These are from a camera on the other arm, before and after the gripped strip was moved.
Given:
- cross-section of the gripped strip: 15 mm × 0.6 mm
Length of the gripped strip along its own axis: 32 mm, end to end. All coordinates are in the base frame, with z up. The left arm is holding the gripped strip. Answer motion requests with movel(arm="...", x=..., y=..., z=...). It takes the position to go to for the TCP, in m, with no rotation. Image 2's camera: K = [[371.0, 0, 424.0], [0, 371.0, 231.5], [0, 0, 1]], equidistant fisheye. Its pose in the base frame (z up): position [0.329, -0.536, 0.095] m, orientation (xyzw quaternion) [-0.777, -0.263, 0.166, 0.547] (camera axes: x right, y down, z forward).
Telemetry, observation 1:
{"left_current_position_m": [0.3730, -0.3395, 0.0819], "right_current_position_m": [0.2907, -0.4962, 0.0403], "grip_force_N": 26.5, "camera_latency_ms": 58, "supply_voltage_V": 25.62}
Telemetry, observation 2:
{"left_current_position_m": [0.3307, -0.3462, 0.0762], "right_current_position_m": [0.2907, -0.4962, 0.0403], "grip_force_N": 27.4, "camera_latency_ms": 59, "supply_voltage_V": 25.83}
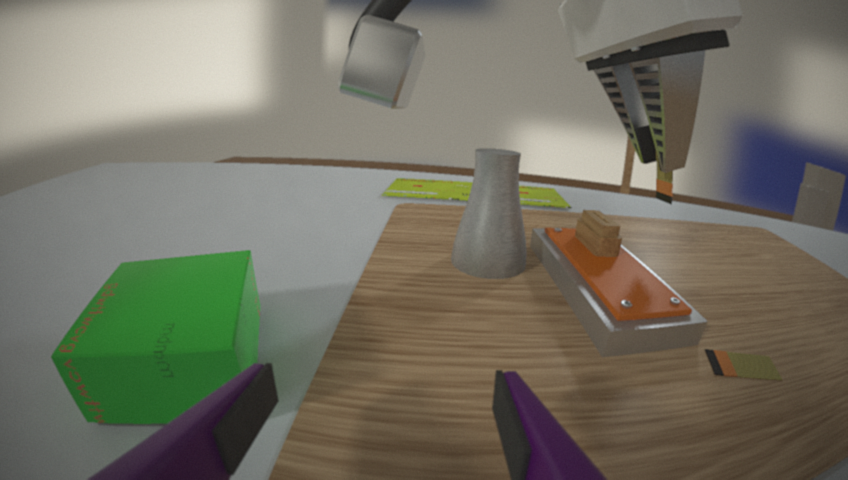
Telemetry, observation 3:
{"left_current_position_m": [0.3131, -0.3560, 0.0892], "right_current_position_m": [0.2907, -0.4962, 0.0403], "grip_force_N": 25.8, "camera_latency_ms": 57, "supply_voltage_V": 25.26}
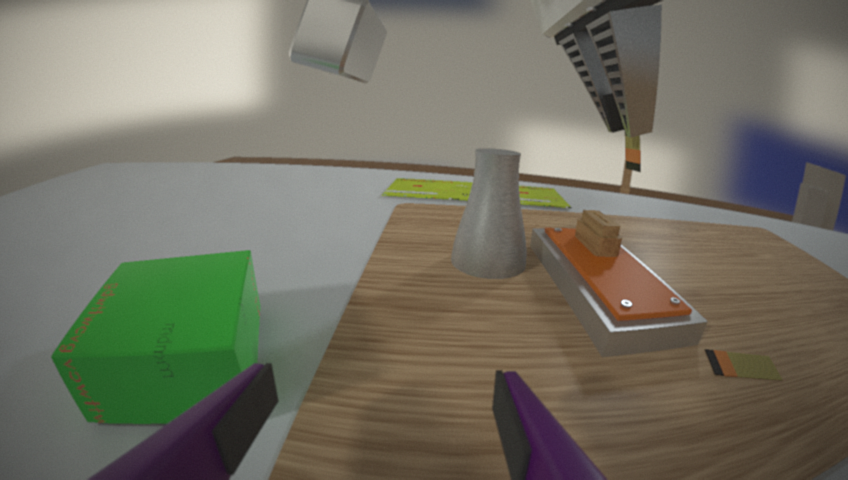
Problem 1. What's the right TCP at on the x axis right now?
0.2907

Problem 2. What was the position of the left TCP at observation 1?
[0.3730, -0.3395, 0.0819]
